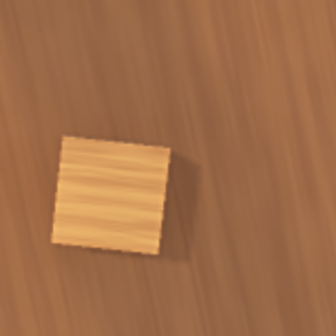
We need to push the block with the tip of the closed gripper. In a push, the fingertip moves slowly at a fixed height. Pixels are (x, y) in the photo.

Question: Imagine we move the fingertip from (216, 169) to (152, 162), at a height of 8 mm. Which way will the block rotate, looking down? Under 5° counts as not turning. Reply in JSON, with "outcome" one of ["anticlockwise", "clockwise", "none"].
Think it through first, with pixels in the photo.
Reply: In the photo, it goes mostly left.
The center of mass is at (109, 192).
The push's line passes above the center of mass.
Pushing left, above the center of mass, turns it counterclockwise.
Answer: {"outcome": "anticlockwise"}
